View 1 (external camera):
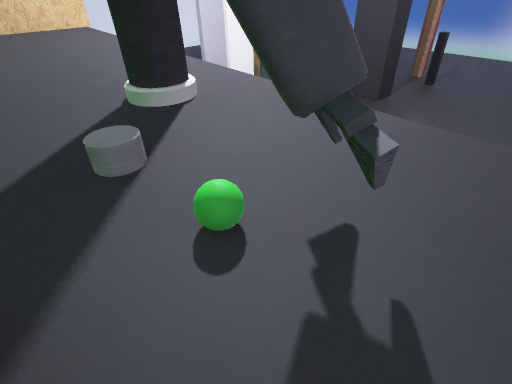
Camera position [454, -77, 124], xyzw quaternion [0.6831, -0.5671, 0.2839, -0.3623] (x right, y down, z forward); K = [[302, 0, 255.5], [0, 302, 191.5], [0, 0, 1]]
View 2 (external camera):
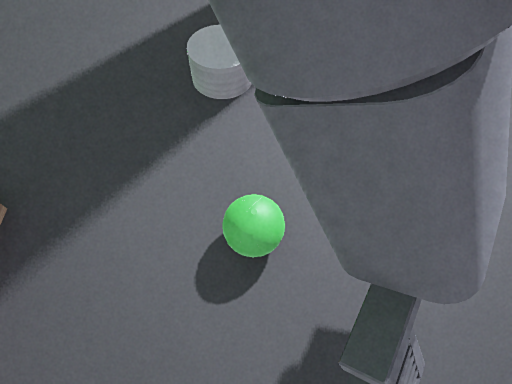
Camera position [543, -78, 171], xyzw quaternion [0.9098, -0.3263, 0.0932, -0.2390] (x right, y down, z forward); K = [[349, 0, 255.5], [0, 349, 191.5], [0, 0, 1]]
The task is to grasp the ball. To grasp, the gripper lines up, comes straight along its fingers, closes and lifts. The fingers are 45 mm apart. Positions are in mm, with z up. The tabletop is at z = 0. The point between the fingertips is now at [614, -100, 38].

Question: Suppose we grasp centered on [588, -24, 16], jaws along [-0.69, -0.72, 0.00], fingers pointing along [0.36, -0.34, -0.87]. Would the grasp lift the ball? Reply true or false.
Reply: true
